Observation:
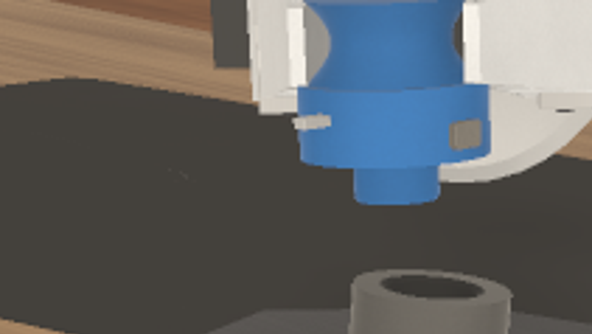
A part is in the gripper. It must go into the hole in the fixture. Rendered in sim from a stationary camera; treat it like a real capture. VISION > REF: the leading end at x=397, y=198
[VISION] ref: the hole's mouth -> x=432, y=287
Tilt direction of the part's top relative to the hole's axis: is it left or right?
Left

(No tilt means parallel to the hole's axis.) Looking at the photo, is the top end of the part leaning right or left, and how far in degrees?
Left, 7°

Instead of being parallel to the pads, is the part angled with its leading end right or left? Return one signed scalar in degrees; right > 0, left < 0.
0

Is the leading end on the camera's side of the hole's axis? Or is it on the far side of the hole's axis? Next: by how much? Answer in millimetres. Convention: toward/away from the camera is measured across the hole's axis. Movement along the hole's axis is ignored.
Unclear from this view: probably between 5.0 mm to the camera's side and 6.0 mm to the far side. A closer look or another angle would help.
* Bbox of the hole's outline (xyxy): [384, 276, 480, 298]
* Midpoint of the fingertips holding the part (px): x=383, y=45
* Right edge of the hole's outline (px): x=480, y=290
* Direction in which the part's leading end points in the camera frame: [0.04, 0.94, 0.34]
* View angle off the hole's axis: 78°
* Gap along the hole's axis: 16.0 mm
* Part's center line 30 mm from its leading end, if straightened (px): x=409, y=34
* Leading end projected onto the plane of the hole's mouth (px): x=391, y=283
